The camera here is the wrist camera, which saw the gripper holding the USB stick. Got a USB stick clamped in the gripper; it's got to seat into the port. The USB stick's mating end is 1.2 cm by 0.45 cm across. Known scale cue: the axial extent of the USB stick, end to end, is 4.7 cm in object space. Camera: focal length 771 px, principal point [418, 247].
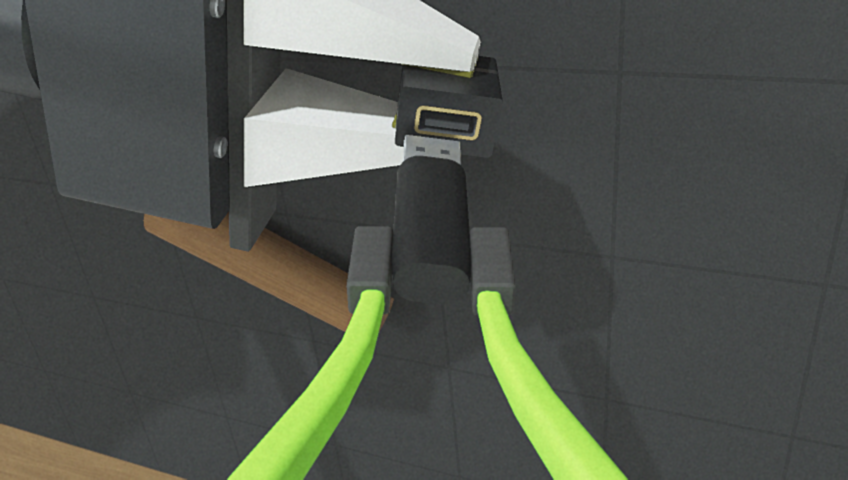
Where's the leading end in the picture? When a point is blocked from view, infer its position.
[431, 146]

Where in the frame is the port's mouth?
[447, 123]

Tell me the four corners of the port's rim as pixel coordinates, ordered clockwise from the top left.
[420, 108], [478, 116], [474, 137], [417, 130]

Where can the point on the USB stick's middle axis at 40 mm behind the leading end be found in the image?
[431, 257]

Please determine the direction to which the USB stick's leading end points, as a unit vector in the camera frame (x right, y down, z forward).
[0.01, -0.60, 0.80]

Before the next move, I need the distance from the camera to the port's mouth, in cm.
17.1 cm

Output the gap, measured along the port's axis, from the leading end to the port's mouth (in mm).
3.0 mm

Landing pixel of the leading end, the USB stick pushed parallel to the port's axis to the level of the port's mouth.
[431, 139]

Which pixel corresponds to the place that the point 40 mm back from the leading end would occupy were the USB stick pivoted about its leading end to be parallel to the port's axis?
[430, 256]

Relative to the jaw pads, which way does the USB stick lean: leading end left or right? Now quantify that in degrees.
0 deg

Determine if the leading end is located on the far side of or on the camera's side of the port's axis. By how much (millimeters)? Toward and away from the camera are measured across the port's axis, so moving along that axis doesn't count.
far side, 4.1 mm

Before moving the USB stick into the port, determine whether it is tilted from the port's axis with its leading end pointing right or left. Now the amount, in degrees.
0 deg

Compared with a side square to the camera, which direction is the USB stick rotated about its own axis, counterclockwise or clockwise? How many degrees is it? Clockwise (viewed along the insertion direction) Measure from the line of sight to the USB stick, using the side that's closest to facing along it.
clockwise, 8 deg

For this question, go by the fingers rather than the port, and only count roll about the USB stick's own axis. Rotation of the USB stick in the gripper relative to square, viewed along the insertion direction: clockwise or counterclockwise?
Clockwise
